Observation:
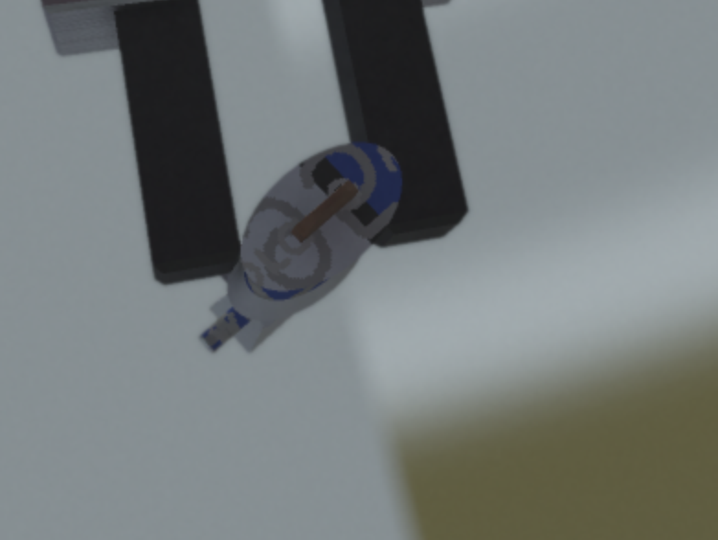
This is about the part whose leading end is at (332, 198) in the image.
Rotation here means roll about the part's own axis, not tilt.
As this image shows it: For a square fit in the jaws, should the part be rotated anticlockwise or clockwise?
Clockwise

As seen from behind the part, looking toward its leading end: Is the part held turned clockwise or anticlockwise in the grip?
Clockwise

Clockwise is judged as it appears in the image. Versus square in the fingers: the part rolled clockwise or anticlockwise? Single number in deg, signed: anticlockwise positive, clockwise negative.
+32

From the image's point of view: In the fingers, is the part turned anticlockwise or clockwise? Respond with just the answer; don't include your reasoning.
Anticlockwise

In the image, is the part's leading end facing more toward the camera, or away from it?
Toward
